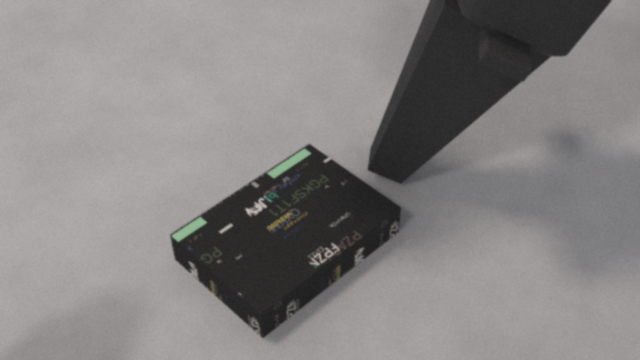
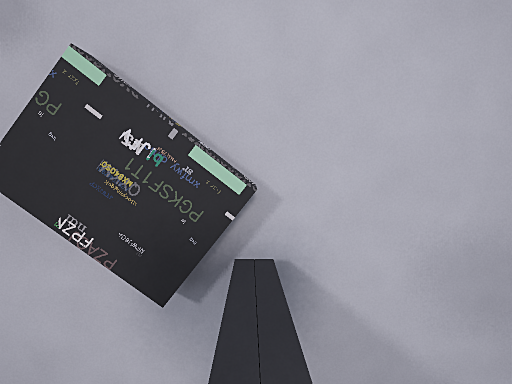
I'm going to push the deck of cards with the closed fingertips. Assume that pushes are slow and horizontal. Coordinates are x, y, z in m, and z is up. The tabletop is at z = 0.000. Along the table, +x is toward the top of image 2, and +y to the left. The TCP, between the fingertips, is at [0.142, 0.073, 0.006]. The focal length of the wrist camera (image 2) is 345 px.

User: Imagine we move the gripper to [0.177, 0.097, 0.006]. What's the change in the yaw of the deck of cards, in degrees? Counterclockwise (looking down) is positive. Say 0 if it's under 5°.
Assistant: 17

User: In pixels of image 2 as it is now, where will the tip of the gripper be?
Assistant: [195, 189]

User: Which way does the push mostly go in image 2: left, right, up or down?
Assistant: up

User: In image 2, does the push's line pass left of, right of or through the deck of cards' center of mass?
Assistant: Right of it
